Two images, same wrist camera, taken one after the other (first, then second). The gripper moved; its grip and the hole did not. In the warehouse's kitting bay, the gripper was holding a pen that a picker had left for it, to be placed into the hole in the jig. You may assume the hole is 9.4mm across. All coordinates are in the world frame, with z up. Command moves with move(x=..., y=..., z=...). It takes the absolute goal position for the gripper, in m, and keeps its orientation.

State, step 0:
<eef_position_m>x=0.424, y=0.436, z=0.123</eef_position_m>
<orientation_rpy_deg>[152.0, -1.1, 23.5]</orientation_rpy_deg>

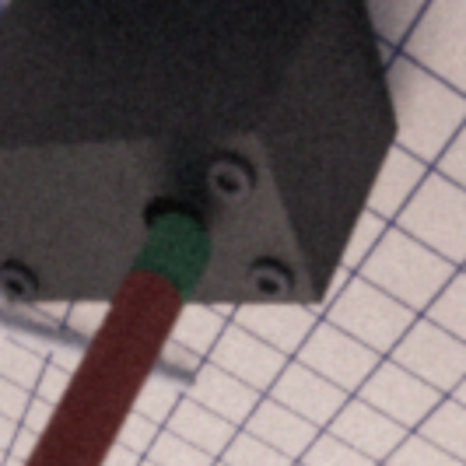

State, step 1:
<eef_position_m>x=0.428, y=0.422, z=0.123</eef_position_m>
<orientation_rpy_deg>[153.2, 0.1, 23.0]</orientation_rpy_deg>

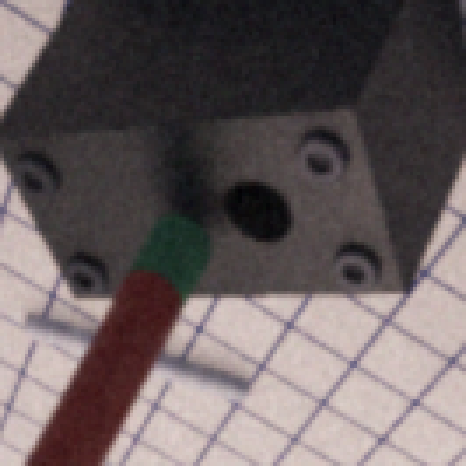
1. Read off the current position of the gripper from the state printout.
x=0.428, y=0.422, z=0.123
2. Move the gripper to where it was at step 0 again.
move(x=0.424, y=0.436, z=0.123)
